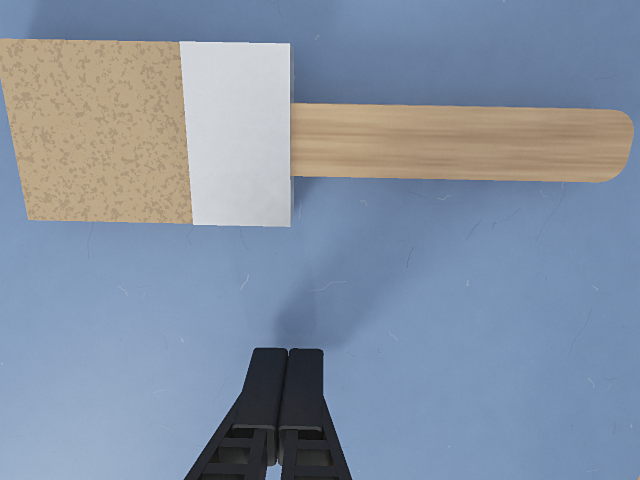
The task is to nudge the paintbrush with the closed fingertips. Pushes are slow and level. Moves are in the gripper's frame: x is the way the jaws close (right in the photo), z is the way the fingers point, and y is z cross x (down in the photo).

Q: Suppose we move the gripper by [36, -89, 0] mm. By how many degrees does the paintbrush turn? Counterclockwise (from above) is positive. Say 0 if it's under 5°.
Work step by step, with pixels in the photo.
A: The push goes from [288, 364] to [430, 64].
In the photo, it goes mostly up.
The center of mass is at [268, 137].
The push's line passes right of the center of mass.
Pushing up, right of the center of mass, turns it counterclockwise.
Answer: 24
